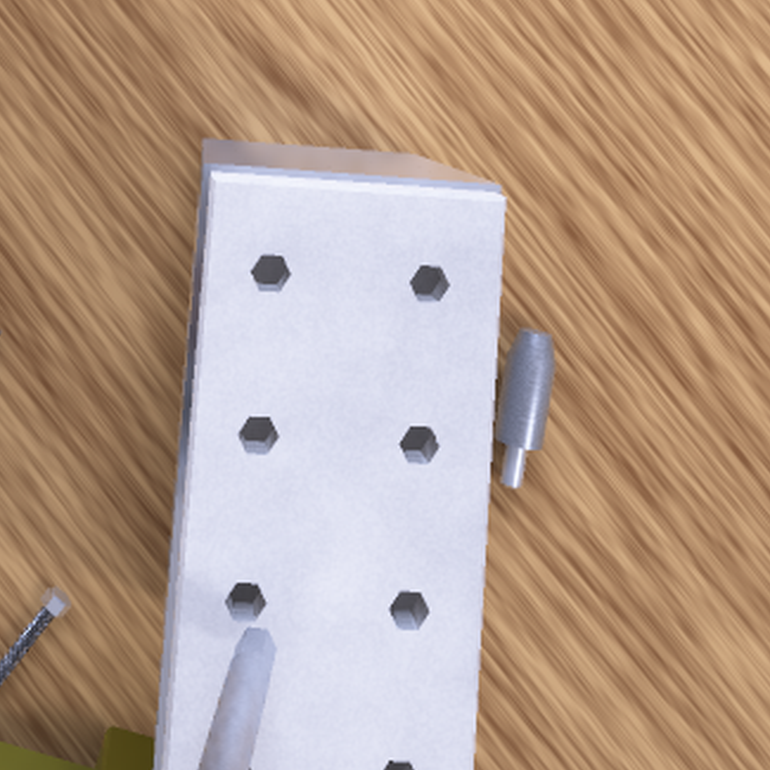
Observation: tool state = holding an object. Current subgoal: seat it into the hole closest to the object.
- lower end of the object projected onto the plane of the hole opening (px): (255,631)
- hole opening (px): (245,602)
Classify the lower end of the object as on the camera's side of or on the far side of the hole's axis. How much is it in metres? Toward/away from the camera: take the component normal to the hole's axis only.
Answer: far side, 0.0049 m
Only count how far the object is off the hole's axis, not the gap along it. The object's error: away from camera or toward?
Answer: Away from the camera.
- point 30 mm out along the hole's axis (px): (252,687)
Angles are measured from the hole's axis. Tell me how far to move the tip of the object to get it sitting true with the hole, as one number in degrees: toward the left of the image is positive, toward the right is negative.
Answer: 9.0°
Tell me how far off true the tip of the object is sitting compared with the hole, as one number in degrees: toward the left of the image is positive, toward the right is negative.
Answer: -9.0°
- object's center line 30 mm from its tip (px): (232,737)
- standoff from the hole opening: 0.0053 m
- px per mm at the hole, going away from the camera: 6.2
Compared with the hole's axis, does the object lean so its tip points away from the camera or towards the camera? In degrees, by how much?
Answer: away, 1.7°
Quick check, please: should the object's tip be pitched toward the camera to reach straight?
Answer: Yes
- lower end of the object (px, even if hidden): (256,645)
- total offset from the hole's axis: 0.0050 m
